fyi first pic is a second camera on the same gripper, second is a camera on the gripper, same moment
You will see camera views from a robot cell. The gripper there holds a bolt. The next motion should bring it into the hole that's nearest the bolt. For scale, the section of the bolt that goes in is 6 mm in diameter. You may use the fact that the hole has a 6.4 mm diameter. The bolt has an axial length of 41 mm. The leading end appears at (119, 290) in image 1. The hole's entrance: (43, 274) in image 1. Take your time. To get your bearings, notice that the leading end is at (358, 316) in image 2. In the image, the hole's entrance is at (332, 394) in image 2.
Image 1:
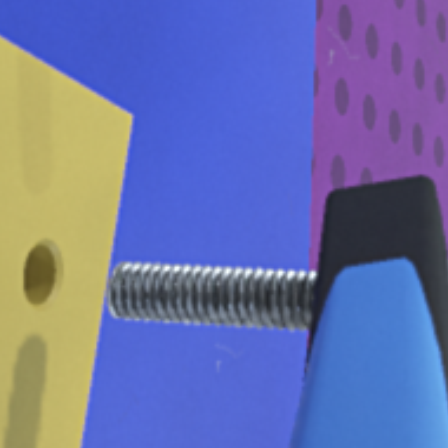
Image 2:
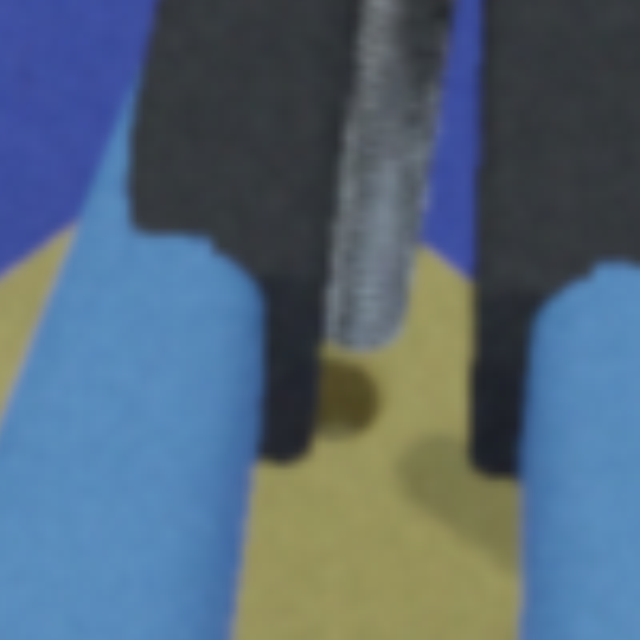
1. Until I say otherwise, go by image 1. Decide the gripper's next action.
Swing the bolt's rear end 3° toward the top of the picture, pivoting on its leading end. Move the bolt 1.6 mm toward the top of the picture. Then push it straight in.
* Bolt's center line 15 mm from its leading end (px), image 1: (248, 297)
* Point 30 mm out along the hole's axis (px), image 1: (295, 273)
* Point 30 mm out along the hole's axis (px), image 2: (345, 85)
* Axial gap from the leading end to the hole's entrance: 9.6 mm
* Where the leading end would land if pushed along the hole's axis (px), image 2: (353, 406)
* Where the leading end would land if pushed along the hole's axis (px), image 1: (42, 290)
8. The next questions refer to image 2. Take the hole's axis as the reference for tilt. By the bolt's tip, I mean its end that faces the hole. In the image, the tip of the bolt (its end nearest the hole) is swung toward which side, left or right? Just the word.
left
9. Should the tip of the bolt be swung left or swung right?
It should be swung right.
